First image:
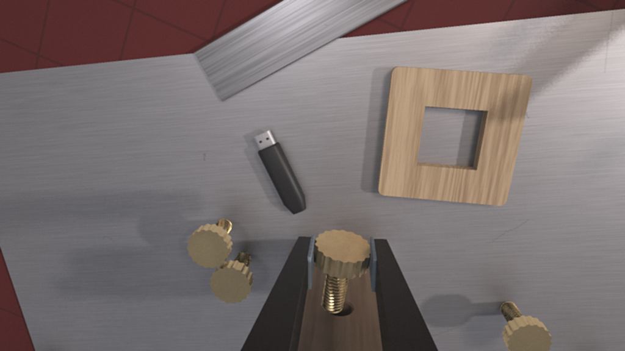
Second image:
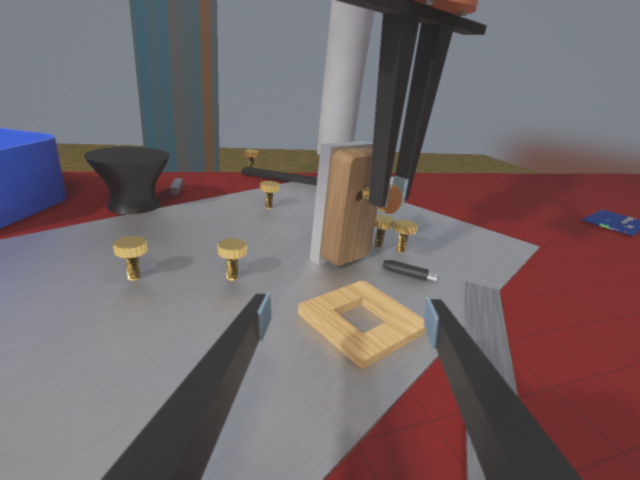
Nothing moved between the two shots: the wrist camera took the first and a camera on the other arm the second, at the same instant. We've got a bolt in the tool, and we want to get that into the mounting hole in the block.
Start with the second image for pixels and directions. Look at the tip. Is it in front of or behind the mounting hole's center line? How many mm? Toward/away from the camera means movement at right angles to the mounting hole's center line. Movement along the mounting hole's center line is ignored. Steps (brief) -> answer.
The second image: tip at (366, 193), mounting hole at (360, 196)
The first image: tip at (331, 306), mounting hole at (340, 307)
Let g be the gap along the axis, d the offset away from the second image's camera, and s the offset downward in the second image
s ≈ -3.9 mm
In the second image it looks 3.1 mm out along the axis: 0.8 g + 0.6 d + 0.01 s = 3.1
In the first image it looks -3.0 mm across the axis (right is positive): -0.93 d + 0.37 s = -3.0
Solving: g = 2.7 mm, d = 1.7 mm
Answer: 1.7 mm behind
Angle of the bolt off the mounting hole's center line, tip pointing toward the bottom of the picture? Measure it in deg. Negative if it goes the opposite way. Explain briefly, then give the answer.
Tip at (366, 193)
20 mm back along its center line: (386, 198)
If it were straight, that would be at (388, 201)
The difference has a component of 1.8 px toward the top of the picture
At about 1.48 px/mm, that's 1.8 / 1.48 = 1.2 mm
Its tail end leans asin(1.2 / 20) = 3° that way, so its tip points toward the bottom of the picture
Answer: 3
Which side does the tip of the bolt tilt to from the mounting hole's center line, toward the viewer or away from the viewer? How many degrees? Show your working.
If it were straight, the bolt would be seen about 54° from end-on
It's seen about 44° from end-on
Its tail end leans 54 - 44 = 10° toward the viewer, so its tip points away from the viewer
Answer: 10° away
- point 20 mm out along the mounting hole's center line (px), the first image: (341, 258)
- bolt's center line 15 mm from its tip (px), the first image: (338, 272)
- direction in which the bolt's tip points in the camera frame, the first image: [-0.13, 0.90, 0.41]
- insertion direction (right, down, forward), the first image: [0.00, 0.96, 0.29]
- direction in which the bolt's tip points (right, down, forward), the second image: [-0.57, -0.28, 0.77]
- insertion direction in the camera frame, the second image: [-0.68, -0.36, 0.64]
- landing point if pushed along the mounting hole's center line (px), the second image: (363, 192)
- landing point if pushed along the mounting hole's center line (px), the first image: (331, 312)
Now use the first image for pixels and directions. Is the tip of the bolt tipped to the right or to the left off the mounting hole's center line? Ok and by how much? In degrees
8° left
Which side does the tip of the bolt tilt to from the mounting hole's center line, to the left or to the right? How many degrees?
8° left
